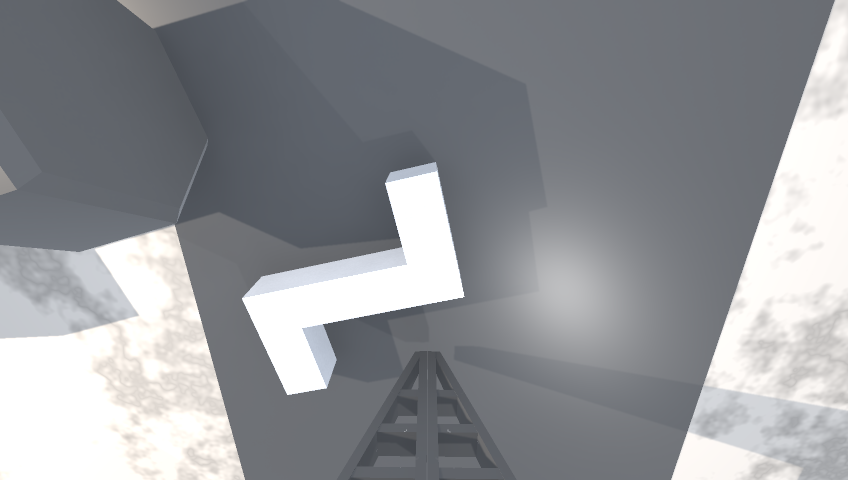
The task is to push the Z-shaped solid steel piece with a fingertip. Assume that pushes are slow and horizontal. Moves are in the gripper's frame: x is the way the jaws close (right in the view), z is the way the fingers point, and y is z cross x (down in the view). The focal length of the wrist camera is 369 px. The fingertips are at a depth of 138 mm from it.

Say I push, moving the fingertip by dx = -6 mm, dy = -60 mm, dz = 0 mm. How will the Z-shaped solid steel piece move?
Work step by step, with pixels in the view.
The push goes from (427, 358) to (410, 204).
In the view, it goes mostly up.
The center of mass is at (356, 286).
The push's line passes right of the center of mass.
Pushing up, right of the center of mass, turns it counterclockwise.
Answer: It slides, and turns counterclockwise by about 40° (seen from above).
